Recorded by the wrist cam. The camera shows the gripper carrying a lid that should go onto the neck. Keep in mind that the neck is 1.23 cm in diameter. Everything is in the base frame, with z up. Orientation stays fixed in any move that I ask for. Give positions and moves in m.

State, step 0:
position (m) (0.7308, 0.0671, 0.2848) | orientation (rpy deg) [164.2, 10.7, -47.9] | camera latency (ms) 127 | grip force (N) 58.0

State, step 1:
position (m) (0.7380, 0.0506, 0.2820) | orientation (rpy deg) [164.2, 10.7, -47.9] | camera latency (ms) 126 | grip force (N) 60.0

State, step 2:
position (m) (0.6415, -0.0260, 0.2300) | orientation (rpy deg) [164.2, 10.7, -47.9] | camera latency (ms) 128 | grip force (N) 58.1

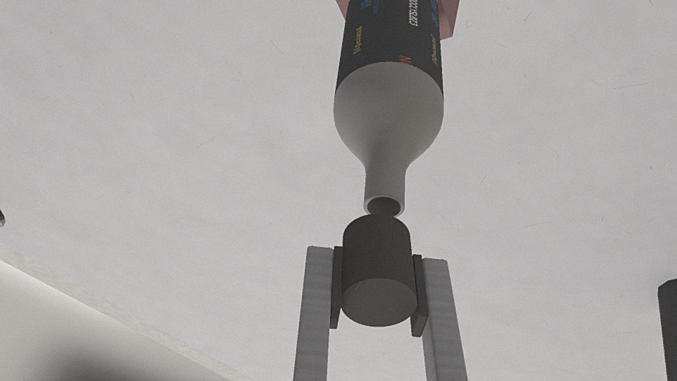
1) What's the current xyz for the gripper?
(0.6415, -0.0260, 0.2300)
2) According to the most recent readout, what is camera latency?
128 ms
